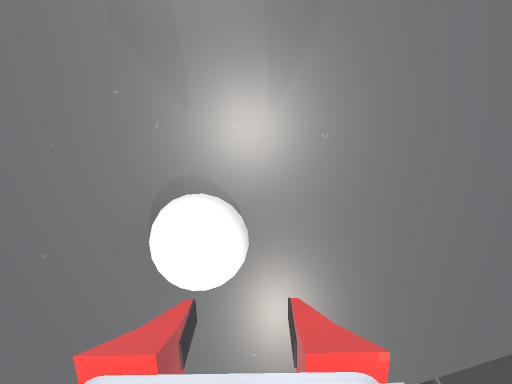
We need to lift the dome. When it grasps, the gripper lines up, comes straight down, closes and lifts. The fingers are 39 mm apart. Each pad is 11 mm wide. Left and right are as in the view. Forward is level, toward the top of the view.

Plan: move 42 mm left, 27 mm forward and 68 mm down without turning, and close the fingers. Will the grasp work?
No
